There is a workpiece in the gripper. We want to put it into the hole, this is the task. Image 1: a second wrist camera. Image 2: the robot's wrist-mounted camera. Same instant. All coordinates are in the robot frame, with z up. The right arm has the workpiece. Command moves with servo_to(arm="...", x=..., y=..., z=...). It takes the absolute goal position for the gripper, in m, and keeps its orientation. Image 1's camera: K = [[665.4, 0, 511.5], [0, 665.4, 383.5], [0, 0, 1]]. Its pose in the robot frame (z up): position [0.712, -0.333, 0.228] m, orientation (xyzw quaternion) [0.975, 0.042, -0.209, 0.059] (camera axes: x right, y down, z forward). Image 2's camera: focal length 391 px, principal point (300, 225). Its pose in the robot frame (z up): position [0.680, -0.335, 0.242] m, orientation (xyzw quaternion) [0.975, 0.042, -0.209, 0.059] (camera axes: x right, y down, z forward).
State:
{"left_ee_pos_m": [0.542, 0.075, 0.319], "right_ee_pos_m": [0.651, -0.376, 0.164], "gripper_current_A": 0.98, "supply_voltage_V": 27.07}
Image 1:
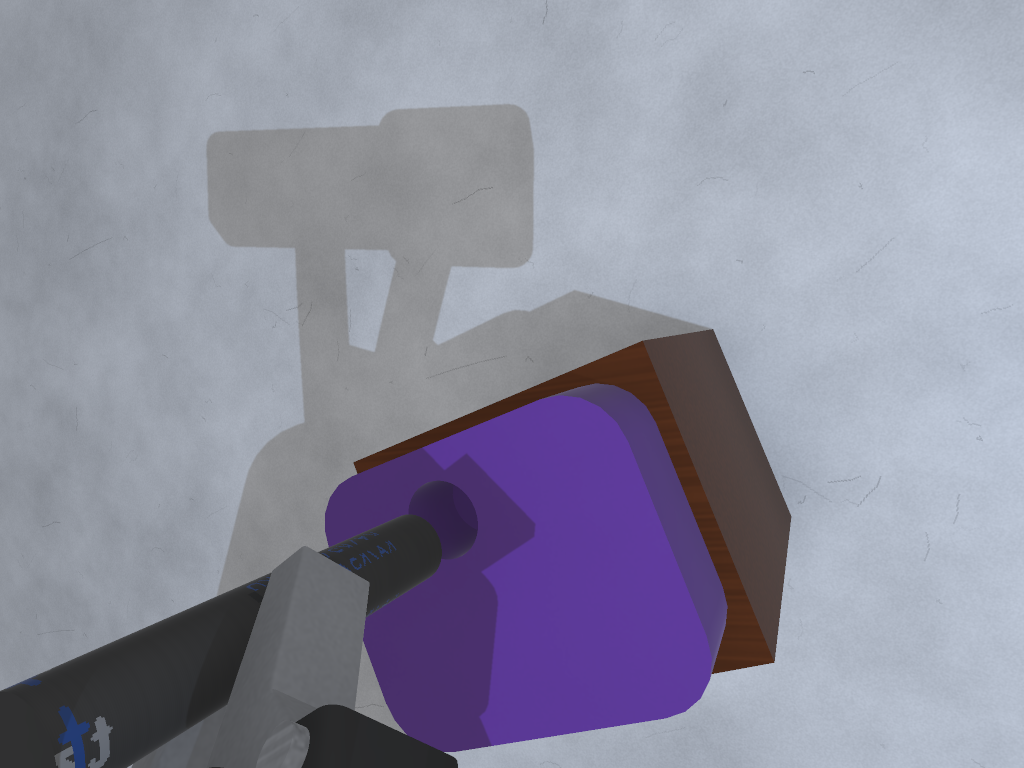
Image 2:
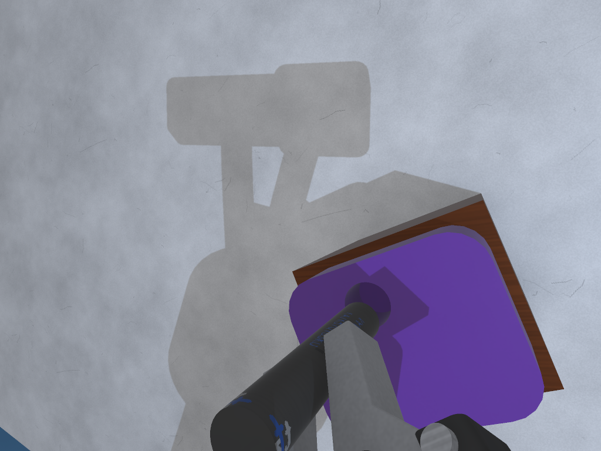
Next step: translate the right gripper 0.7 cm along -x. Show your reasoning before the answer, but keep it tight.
Now at [0.651, -0.376, 0.164]
Move by [-0.007, 0.000, 0.000]
x: 0.651 - 0.007 = 0.644
y: -0.376 + 0.000 = -0.376
z: 0.164 + 0.000 = 0.164
Answer: servo_to(arm="right", x=0.644, y=-0.376, z=0.164)
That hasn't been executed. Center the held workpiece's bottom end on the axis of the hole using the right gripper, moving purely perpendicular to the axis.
servo_to(arm="right", x=0.650, y=-0.375, z=0.164)
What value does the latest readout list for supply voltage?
27.07 V
